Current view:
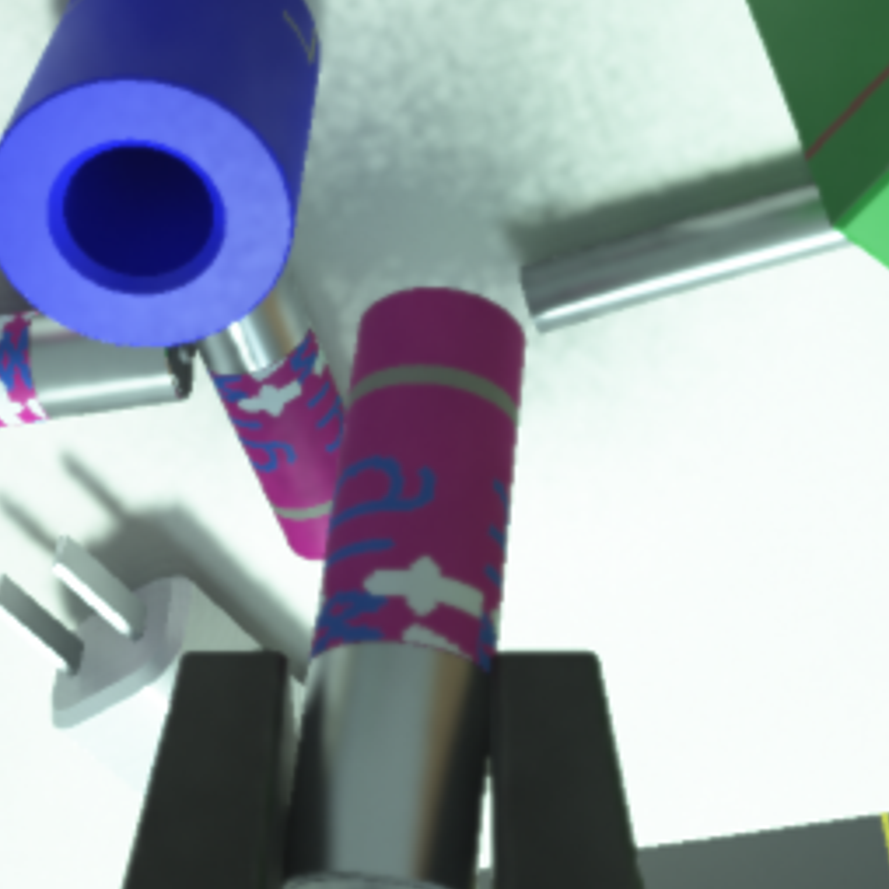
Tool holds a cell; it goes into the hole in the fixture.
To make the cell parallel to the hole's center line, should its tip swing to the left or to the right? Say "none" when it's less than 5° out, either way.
none
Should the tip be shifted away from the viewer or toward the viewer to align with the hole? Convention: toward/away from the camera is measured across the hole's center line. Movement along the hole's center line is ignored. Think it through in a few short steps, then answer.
Tip at (442, 334), hole at (135, 219)
Gap along the axis ≈ 21.8 mm
Pushed straight in, it lands at (443, 207)
Its miss has a component of 58.3 px toward the viewer
Scale that way ≈ 8.91 px/mm
Offset = 58.3 / 8.91 = 6.5 mm
=> Away
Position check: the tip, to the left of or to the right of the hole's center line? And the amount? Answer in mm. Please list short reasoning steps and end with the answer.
Tip at (442, 334), hole at (135, 219)
Gap along the axis ≈ 21.8 mm
Pushed straight in, it lands at (443, 207)
Its miss has a component of 302.8 px to the right
Scale that way ≈ 10.39 px/mm
Offset = 302.8 / 10.39 = 29.1 mm
=> Right, 29.1 mm
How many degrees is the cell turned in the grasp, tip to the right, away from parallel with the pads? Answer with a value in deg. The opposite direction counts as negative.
5
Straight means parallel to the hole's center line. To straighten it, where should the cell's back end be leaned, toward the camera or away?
It should be leaned toward the camera.
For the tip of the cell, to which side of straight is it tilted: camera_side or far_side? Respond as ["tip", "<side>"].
["tip", "camera_side"]
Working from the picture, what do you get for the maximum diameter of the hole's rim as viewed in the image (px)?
153 px
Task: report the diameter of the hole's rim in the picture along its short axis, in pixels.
130 px
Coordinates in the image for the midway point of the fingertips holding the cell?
(391, 706)
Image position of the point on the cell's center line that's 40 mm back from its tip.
(390, 777)
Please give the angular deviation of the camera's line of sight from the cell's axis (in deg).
55°
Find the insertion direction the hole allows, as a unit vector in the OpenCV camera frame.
[-0.01, -0.73, 0.69]
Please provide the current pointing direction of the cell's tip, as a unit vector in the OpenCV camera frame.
[0.09, -0.92, 0.39]
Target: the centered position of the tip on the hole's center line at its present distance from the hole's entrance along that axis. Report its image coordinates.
(97, 345)
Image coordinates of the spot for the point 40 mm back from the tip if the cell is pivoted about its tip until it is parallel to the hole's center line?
(439, 672)
